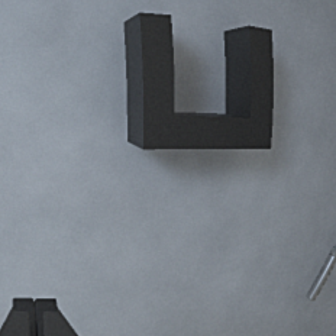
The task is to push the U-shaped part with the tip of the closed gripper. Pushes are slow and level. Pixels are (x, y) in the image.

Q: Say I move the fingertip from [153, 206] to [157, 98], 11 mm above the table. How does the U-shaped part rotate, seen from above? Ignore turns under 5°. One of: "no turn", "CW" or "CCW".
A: CW
